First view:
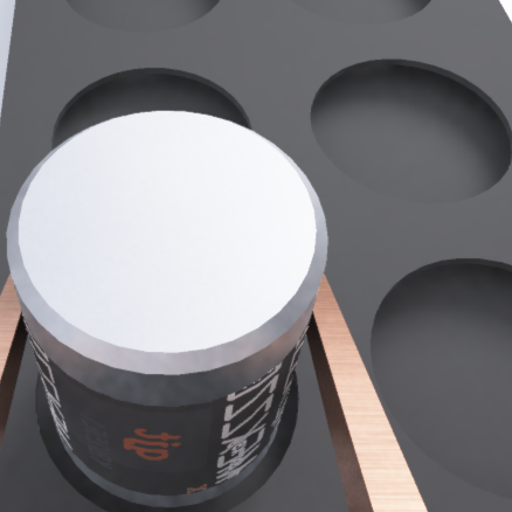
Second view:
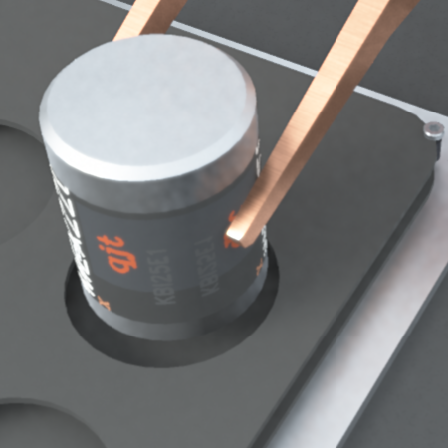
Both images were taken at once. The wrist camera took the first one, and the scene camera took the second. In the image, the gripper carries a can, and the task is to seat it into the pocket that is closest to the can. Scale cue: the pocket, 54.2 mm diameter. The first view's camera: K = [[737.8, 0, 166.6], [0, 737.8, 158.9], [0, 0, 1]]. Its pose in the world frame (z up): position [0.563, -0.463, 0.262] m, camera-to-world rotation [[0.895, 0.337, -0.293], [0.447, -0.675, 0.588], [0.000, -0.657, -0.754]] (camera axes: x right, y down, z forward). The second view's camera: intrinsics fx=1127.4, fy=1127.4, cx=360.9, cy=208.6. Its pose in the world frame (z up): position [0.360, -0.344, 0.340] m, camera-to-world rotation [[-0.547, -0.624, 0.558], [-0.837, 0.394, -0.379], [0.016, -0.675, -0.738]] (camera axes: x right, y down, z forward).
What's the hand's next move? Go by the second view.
It's lined up and straight, so push it straight in.

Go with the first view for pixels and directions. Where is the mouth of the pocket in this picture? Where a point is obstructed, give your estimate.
(167, 384)

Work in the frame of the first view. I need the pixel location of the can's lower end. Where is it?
(167, 389)

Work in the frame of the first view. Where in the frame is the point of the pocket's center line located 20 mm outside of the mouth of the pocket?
(167, 338)

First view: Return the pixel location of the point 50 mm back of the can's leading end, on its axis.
(167, 251)

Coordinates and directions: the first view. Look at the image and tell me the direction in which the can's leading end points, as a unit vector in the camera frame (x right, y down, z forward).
[0.00, 0.66, 0.75]

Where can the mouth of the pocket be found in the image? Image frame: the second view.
(172, 279)

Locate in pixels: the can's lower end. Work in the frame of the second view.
(176, 270)

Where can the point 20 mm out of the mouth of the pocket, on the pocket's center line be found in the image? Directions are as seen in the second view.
(163, 227)

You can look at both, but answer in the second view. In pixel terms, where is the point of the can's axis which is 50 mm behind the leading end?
(152, 127)

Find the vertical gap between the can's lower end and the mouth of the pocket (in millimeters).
1.5 mm

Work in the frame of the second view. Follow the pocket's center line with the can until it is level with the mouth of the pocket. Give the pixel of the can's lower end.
(176, 274)

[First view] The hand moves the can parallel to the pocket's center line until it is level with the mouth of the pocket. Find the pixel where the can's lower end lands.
(167, 392)
